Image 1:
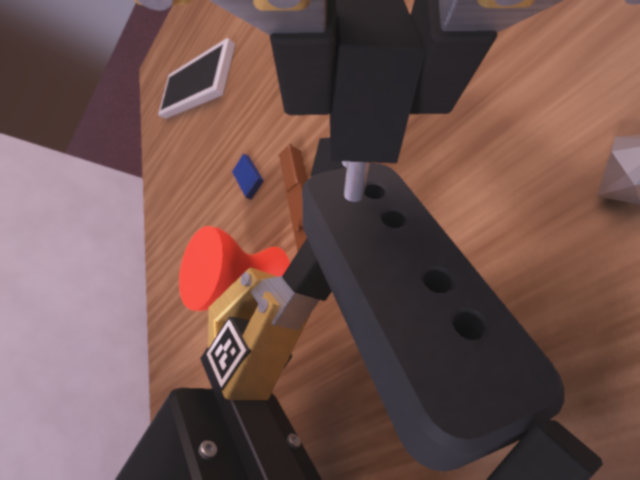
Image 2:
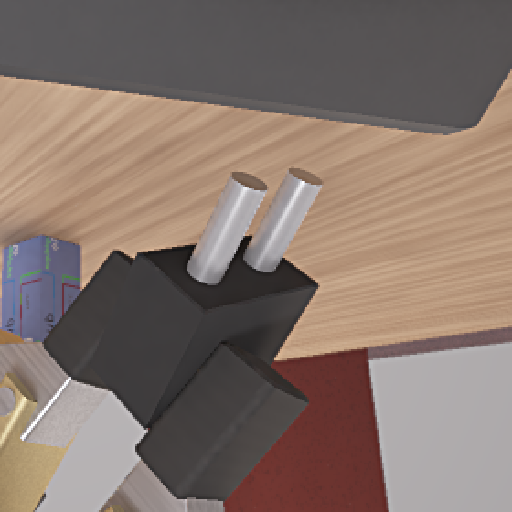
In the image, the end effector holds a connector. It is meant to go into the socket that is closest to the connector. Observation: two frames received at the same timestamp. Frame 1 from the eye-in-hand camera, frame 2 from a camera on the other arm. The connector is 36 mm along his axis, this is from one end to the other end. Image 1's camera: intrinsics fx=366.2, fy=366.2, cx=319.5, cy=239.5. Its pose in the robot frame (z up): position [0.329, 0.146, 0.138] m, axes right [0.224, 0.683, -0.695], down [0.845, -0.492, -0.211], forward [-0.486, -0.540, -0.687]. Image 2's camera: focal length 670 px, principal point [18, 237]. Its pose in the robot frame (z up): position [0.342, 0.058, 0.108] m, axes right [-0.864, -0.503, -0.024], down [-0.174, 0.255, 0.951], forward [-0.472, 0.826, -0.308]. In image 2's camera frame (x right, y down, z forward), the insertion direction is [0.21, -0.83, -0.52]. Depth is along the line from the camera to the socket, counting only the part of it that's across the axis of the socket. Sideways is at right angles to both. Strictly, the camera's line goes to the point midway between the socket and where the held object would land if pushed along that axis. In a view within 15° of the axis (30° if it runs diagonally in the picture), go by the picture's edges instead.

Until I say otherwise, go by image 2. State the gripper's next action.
Tilt the connector's tail end 2° right, pivoting on its tip. Roll it 20° counterclockwise, as seen from its tail end. Shift the connector 6 mm left and 8 mm to the far side. Then push it straight in.
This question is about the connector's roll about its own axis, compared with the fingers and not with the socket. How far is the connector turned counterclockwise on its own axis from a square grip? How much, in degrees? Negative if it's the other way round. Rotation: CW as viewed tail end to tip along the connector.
0
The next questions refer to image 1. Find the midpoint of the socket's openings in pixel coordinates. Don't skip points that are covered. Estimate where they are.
[383, 203]
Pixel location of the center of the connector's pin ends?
[352, 178]
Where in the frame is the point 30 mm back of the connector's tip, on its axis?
[370, 51]
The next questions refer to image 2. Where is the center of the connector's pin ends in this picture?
[278, 178]
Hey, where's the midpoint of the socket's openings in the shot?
[272, 66]
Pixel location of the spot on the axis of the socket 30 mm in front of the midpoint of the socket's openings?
[193, 252]
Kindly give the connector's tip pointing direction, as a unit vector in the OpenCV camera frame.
[0.25, -0.82, -0.51]
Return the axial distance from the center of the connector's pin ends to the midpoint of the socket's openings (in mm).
11 mm
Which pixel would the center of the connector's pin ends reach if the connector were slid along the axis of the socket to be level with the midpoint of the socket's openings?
[316, 97]
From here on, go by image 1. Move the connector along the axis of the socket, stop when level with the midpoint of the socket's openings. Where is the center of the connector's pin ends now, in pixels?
[348, 211]
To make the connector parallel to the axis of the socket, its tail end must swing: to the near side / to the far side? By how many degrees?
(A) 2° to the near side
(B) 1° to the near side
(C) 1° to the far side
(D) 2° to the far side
D
